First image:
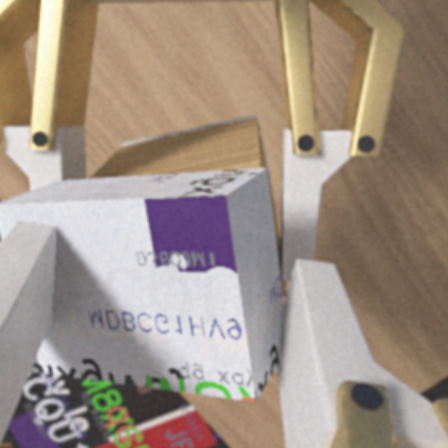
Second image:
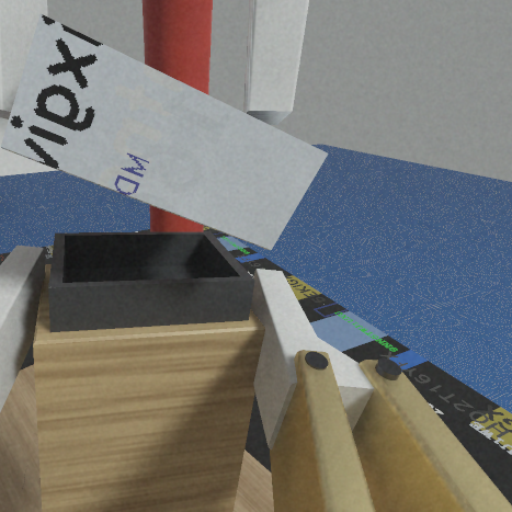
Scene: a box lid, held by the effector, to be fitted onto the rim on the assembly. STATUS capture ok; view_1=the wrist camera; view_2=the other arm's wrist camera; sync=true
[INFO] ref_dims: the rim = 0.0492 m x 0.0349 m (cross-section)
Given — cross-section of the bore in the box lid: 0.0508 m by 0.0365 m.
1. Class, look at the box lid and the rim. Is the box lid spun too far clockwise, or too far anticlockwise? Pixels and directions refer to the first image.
clockwise
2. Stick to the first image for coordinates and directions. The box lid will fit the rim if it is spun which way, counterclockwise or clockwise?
counterclockwise
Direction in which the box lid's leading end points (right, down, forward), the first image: [0.44, -0.26, 0.86]
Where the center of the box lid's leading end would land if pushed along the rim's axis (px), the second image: (135, 273)
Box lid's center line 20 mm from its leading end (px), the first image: (118, 294)
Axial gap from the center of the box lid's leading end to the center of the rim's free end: 24 mm
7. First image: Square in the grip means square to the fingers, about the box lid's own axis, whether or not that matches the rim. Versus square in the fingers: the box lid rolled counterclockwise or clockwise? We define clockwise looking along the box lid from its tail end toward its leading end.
Counterclockwise
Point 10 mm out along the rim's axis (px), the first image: (168, 281)
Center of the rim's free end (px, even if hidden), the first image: (173, 265)
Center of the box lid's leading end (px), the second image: (140, 176)
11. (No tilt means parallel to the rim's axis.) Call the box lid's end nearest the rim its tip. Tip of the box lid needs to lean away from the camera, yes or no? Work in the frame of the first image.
Yes
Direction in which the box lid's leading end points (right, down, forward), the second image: [-0.41, 0.85, 0.33]
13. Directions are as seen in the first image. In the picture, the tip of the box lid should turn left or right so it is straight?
left
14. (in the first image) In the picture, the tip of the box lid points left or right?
right
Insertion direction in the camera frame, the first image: [0.10, -0.29, 0.95]
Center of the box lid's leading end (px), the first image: (166, 257)
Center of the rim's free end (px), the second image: (145, 254)
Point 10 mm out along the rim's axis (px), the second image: (147, 219)
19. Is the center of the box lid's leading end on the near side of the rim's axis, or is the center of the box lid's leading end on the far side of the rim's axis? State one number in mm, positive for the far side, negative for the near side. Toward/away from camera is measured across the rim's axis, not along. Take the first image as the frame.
-12
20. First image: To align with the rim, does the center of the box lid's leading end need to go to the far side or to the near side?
Far side
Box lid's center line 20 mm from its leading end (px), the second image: (178, 89)
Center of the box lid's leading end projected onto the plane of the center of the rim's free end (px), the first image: (179, 222)
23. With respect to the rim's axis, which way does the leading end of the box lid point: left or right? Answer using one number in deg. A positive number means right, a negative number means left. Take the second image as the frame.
-20
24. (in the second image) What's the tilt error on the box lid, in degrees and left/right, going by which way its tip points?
20° left
